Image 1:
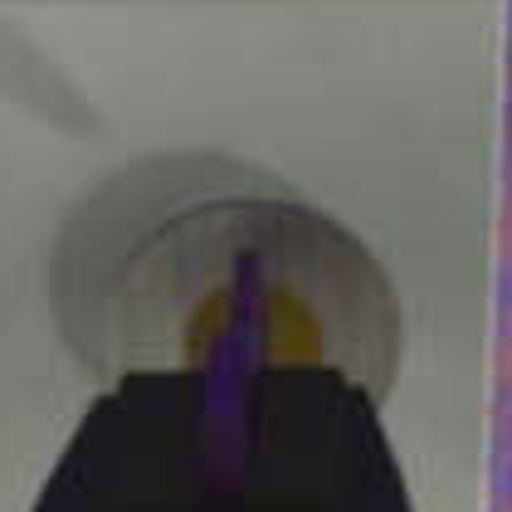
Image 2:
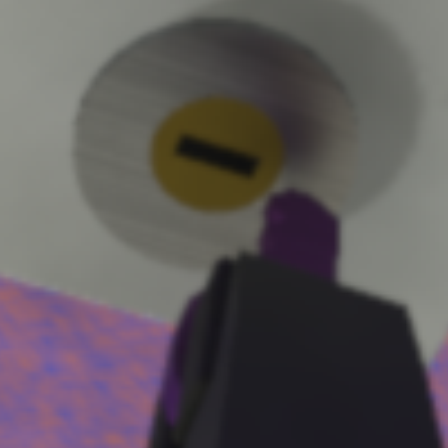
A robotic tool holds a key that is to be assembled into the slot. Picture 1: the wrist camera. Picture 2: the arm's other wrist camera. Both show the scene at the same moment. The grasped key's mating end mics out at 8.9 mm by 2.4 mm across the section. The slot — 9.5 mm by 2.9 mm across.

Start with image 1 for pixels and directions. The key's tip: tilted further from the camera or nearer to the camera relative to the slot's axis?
nearer
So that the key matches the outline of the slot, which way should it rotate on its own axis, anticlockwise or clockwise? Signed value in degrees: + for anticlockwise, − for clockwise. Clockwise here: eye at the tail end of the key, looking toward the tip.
-1.8
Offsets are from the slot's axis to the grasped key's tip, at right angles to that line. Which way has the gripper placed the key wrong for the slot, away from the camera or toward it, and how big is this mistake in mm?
Toward the camera, 10 mm.
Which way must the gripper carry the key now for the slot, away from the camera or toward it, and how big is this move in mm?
Away from the camera, 10 mm.
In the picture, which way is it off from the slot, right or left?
left
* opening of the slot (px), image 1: [254, 344]
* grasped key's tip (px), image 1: [251, 275]
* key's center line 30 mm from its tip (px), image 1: [237, 453]
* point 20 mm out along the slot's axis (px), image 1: [244, 438]
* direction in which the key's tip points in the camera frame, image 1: [0.00, -0.49, 0.87]
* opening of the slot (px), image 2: [217, 156]
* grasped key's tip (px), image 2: [298, 200]
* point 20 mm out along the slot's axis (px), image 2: [221, 259]
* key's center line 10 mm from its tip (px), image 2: [295, 248]
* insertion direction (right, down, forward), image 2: [-0.11, -0.52, 0.85]
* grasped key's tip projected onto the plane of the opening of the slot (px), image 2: [296, 183]
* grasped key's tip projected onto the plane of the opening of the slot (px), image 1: [253, 261]
